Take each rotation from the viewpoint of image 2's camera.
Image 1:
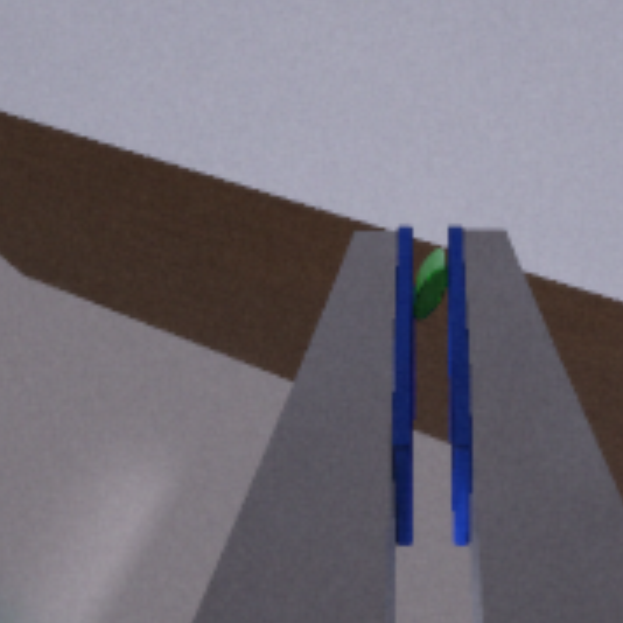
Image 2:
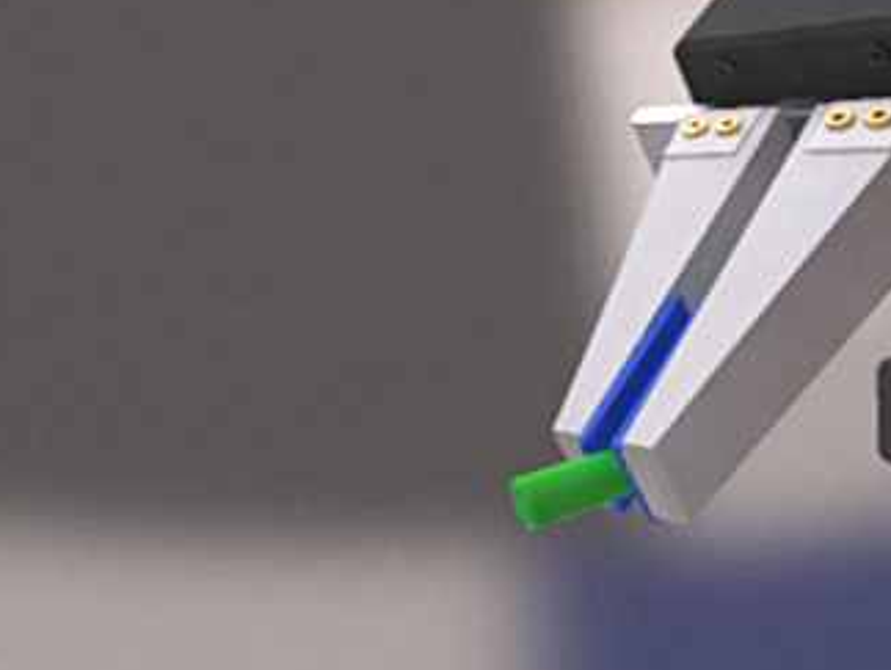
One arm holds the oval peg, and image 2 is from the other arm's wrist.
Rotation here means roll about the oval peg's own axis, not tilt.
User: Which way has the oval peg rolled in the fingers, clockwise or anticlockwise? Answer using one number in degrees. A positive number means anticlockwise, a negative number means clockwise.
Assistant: 29
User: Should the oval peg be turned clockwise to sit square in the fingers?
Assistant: Yes
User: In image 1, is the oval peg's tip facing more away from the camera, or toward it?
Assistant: Away
